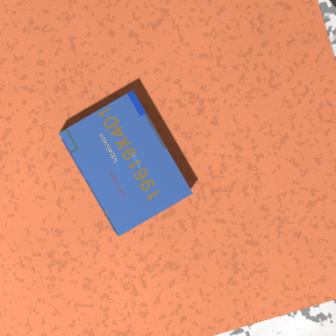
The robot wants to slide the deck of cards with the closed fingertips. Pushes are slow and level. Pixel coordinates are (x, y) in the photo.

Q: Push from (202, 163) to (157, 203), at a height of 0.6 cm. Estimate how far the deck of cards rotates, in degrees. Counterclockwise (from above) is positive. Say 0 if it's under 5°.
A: -30
